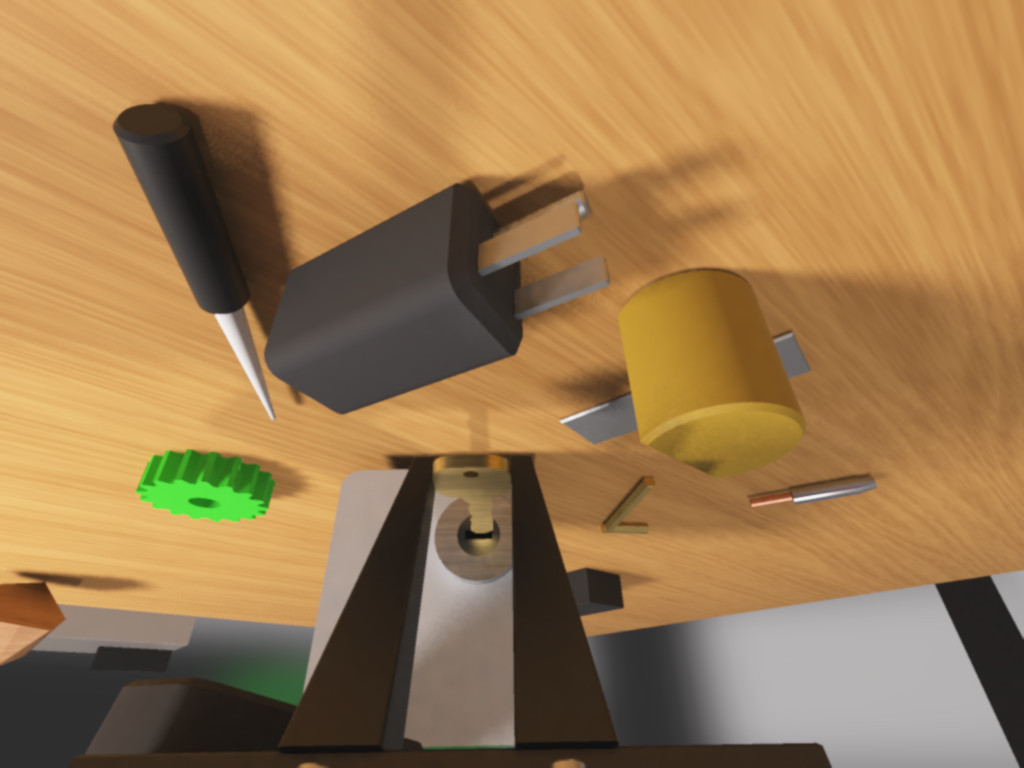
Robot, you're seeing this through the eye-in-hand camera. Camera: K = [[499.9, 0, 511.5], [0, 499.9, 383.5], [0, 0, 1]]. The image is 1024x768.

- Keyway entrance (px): [478, 534]
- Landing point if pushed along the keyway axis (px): [481, 531]
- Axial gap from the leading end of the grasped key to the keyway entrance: 2.3 mm
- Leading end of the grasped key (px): [480, 529]

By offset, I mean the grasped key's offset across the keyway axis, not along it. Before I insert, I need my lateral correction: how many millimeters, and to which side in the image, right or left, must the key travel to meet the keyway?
1.0 mm, left

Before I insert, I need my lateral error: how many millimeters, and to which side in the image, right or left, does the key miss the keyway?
1.0 mm, right

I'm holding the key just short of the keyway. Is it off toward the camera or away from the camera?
It's off away from the camera.
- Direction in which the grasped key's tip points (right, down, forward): [0.00, 0.56, 0.83]
